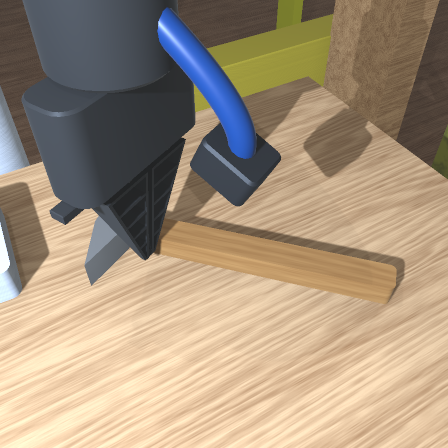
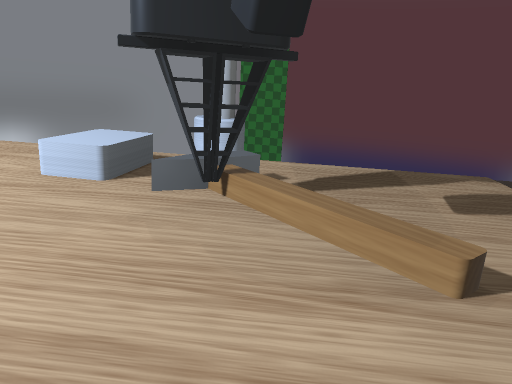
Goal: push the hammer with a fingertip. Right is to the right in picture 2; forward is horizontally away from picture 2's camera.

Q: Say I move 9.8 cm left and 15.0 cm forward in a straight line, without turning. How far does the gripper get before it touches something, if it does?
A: About 2.1 cm
